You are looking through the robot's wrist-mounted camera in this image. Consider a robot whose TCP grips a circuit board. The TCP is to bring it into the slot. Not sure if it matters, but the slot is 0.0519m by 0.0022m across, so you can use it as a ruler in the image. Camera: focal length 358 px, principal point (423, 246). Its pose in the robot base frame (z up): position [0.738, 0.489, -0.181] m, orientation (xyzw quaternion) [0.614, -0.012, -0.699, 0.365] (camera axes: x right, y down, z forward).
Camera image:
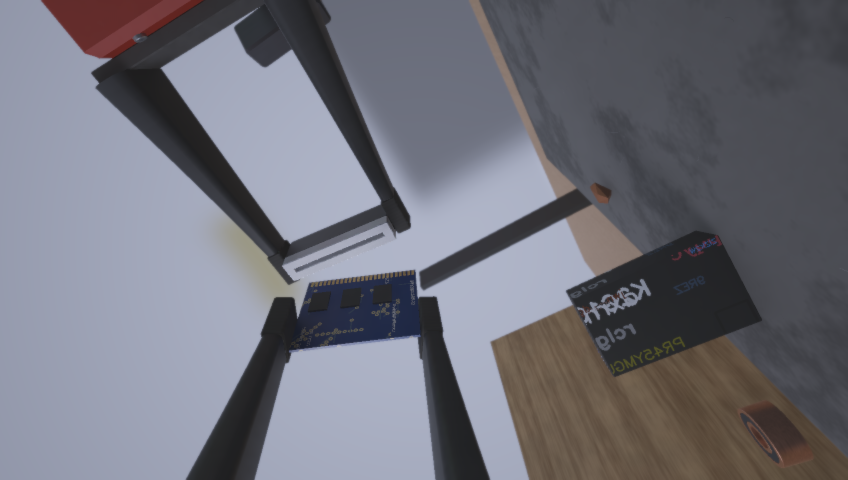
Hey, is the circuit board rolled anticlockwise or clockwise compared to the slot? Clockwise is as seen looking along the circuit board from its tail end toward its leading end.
Clockwise

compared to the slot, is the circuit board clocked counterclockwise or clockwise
clockwise

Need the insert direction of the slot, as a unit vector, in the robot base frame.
[-1.00, 0.08, 0.04]

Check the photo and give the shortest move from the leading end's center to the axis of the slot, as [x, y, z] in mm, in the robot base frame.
[1.1, 7.9, 10.6]

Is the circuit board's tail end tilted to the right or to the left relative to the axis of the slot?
Left

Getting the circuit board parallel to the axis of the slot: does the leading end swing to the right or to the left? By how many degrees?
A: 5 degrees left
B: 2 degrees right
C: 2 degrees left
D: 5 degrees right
C

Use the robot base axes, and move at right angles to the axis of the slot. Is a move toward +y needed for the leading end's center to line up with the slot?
Yes

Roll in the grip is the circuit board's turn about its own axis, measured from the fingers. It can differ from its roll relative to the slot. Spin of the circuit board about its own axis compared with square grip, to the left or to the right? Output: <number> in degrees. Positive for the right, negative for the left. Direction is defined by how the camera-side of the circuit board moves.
-10

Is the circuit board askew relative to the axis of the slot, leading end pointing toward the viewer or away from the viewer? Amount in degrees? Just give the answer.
Toward, 1 degree

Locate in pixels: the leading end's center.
(362, 277)

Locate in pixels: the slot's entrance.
(338, 252)

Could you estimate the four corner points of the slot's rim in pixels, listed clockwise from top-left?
(294, 269), (382, 232), (384, 236), (296, 272)

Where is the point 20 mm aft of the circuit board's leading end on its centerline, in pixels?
(359, 305)

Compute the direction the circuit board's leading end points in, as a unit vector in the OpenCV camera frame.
[-0.07, -0.55, 0.83]

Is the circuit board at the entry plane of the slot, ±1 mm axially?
No

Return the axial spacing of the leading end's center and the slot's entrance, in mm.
20.5 mm

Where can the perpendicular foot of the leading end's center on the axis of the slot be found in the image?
(334, 276)

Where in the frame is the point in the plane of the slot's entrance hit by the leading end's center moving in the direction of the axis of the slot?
(364, 253)
